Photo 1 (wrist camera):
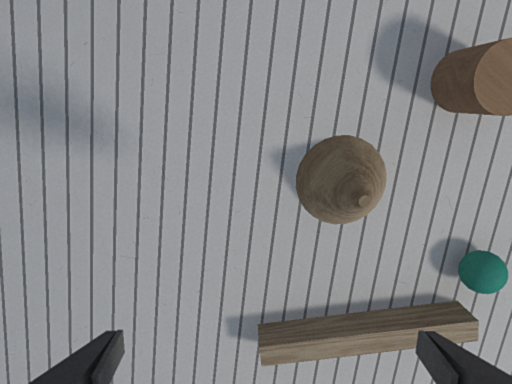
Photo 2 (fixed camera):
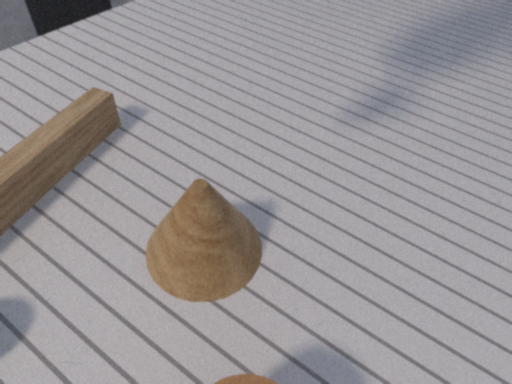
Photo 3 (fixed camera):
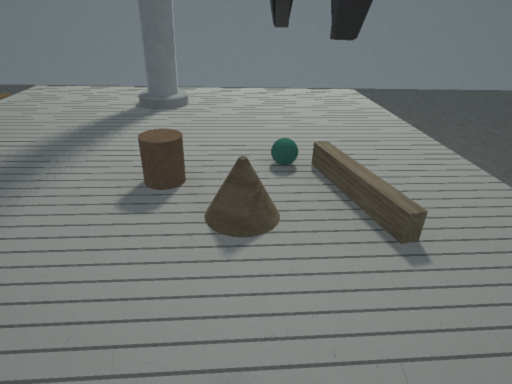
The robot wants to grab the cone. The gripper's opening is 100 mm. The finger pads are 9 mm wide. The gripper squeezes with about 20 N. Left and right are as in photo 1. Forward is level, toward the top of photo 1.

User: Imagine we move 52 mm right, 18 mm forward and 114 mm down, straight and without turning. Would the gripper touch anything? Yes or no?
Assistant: No
